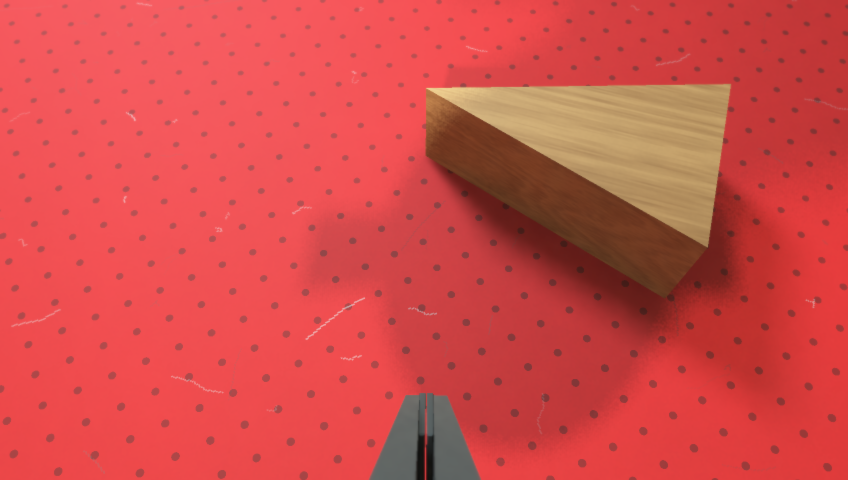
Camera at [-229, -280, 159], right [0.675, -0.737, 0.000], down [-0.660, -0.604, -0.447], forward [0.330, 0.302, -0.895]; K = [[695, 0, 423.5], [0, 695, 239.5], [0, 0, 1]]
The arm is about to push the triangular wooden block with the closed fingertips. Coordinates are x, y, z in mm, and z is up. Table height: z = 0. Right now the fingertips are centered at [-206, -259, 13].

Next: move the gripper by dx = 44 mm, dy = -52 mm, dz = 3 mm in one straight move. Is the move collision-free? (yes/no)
yes
